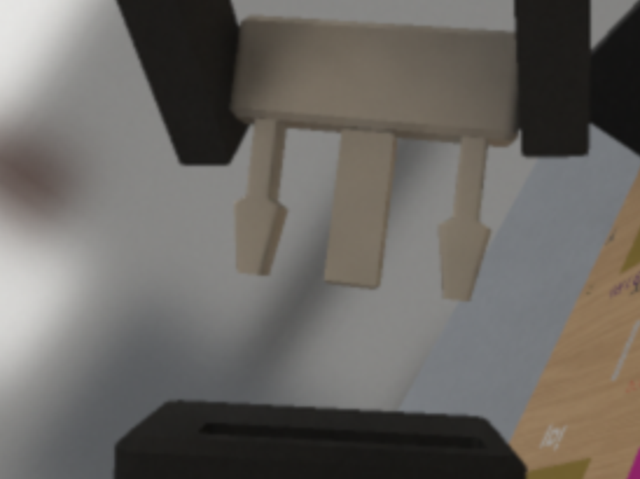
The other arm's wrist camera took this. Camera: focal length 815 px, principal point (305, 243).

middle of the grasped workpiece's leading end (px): (352, 286)
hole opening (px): (341, 435)
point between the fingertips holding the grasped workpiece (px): (379, 133)
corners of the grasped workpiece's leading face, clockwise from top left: (235, 272), (246, 272), (469, 300), (469, 302)
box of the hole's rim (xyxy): [196, 422, 488, 449]
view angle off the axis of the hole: 78°
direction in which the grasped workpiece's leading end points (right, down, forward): [-0.12, 0.99, -0.01]
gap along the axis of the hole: 19.4 mm
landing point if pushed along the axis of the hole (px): (346, 423)
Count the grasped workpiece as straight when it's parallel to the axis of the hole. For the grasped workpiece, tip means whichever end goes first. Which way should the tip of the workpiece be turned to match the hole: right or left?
Right
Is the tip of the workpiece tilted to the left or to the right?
The tip is tilted to the left.
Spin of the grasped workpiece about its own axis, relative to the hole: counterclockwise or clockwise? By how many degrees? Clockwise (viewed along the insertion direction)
clockwise, 8°
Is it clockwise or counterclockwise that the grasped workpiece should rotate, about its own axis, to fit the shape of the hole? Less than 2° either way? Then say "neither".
counterclockwise
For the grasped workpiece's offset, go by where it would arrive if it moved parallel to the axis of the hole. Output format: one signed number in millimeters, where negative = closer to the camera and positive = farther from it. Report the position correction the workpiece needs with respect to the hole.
-8.1
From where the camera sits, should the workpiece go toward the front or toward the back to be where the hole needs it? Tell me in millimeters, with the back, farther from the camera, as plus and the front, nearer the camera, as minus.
-8.1 mm
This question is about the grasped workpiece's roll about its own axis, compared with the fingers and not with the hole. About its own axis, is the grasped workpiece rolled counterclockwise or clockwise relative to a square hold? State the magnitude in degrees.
counterclockwise, 8°
